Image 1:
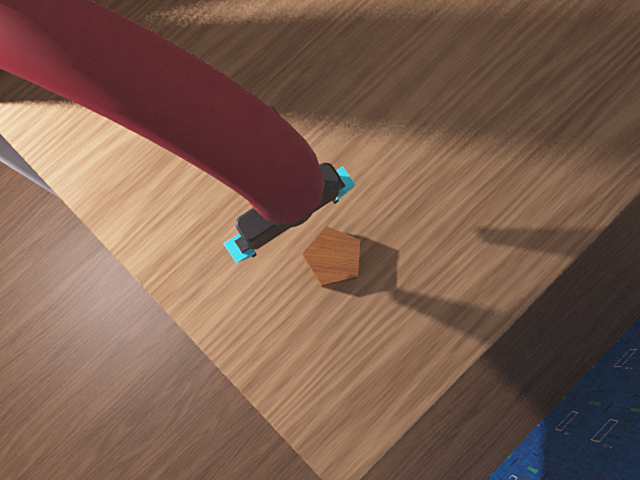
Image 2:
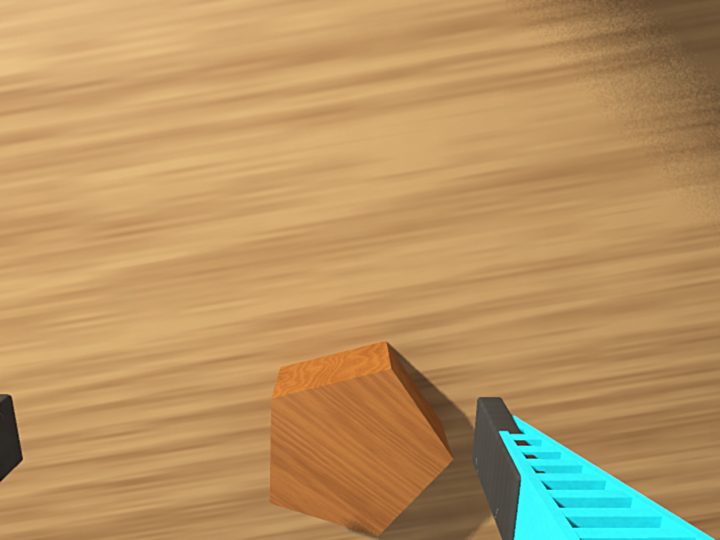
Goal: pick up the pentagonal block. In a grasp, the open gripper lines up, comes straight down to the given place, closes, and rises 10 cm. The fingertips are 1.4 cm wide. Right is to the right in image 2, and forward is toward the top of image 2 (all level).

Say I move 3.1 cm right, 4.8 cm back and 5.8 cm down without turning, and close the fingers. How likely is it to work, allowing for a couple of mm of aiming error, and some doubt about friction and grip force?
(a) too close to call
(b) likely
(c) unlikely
a

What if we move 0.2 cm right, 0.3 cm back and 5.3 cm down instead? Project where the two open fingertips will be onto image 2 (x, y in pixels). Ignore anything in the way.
(130, 344) and (439, 347)

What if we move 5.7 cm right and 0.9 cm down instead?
(285, 404) and (699, 406)

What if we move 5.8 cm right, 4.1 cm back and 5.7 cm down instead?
(308, 438) and (589, 439)

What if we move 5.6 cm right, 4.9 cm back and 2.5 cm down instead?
(294, 524) and (629, 524)

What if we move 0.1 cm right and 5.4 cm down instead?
(127, 333) and (436, 336)

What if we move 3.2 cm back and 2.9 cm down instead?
(101, 469) and (444, 469)
